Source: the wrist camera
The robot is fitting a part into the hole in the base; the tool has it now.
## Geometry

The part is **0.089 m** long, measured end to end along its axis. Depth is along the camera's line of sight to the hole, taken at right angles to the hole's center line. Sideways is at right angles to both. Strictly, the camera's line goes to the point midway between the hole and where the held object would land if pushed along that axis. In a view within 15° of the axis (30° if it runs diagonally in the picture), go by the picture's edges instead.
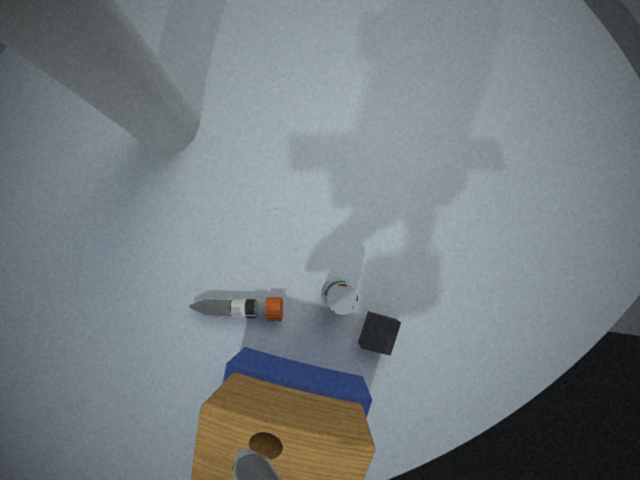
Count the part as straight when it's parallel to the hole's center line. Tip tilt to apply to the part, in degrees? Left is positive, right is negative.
-26°
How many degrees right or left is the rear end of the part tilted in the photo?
26° right.
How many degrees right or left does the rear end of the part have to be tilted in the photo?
26° left.
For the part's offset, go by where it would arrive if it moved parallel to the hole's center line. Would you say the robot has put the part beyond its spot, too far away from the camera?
No
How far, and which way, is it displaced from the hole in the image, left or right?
10.0 mm left
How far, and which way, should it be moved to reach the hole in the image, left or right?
10.0 mm right
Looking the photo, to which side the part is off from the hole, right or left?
Left
